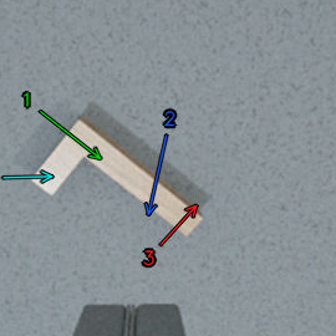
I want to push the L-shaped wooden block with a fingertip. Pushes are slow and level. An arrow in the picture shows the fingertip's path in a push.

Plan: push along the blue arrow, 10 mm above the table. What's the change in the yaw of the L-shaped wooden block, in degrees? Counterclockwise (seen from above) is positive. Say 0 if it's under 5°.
-32
